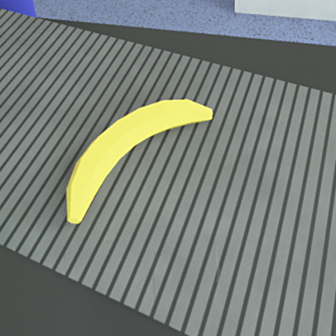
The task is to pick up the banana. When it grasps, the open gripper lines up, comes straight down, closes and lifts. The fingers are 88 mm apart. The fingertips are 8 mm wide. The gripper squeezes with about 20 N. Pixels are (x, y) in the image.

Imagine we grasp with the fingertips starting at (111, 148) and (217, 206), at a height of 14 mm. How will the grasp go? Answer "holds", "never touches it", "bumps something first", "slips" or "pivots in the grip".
bumps something first
